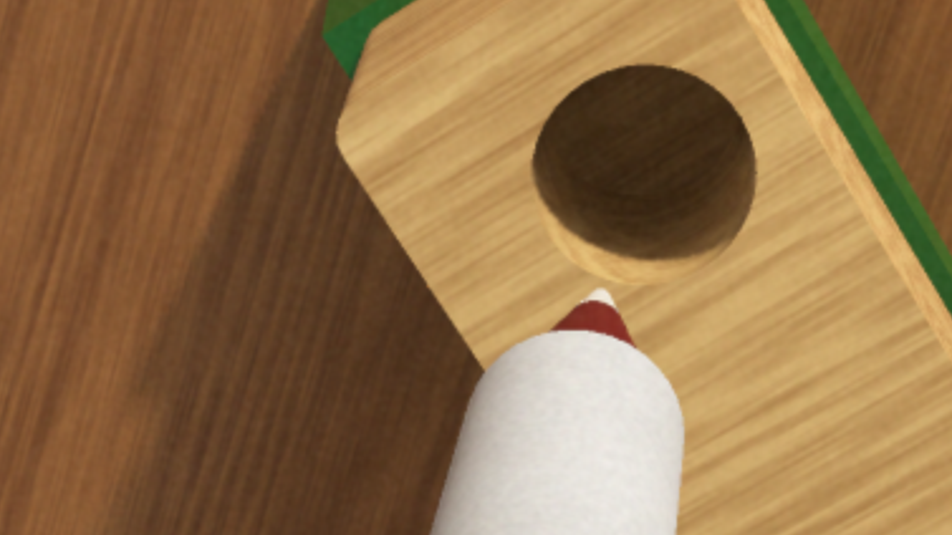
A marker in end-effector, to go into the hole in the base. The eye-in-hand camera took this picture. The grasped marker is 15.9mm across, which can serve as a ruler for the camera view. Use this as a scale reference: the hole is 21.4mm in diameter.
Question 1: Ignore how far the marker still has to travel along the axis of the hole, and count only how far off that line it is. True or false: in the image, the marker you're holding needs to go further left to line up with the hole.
False
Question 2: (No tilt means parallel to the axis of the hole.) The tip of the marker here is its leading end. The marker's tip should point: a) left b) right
a
